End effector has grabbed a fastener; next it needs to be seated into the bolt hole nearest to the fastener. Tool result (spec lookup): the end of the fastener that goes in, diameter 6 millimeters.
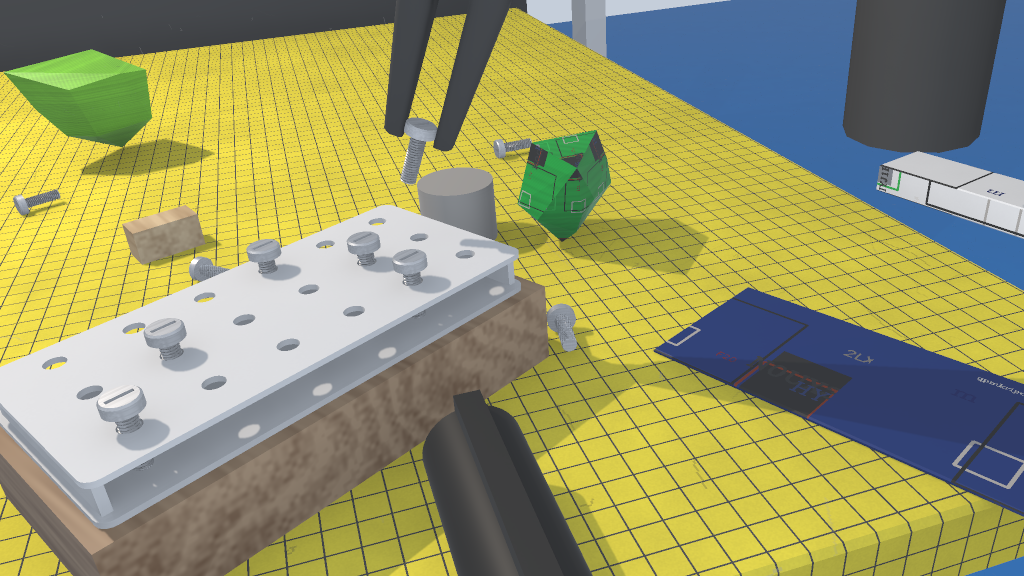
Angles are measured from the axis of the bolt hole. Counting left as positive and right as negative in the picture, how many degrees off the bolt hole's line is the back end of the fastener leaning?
-19.9°
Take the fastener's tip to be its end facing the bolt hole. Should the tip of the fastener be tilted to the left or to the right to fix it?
The tip should be tilted to the right.
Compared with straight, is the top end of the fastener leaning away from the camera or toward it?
Toward
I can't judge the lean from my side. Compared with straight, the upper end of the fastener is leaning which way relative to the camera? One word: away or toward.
toward
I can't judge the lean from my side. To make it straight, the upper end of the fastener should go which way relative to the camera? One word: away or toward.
away
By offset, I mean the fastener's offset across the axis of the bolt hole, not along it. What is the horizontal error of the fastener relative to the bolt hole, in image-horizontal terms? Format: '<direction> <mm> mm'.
left 1.3 mm
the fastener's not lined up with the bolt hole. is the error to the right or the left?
to the left
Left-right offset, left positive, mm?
1.3 mm
